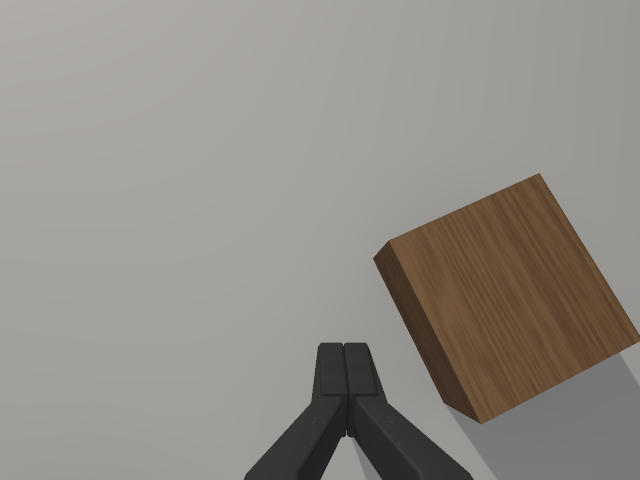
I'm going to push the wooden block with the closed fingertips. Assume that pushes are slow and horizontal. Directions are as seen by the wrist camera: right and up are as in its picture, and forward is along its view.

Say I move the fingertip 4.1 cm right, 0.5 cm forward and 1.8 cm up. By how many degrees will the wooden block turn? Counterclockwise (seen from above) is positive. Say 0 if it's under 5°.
0

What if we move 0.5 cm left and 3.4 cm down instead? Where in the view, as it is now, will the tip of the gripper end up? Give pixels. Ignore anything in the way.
(326, 467)

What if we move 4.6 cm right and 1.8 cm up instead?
(485, 306)

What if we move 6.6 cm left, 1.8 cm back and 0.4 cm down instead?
(109, 397)
